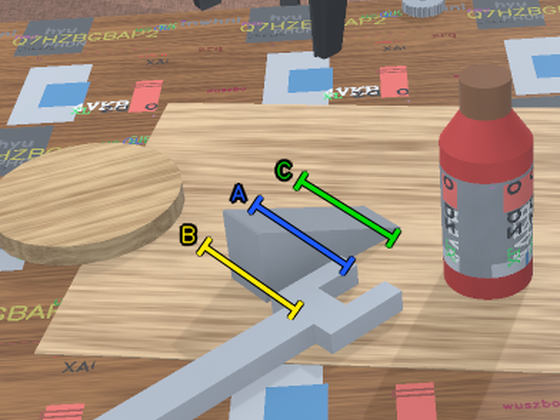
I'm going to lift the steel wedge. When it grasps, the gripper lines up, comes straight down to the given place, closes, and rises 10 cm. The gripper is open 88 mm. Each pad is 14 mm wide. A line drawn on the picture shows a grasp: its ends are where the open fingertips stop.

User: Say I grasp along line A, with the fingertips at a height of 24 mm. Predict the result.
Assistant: It's held firmly, and lifts cleanly.
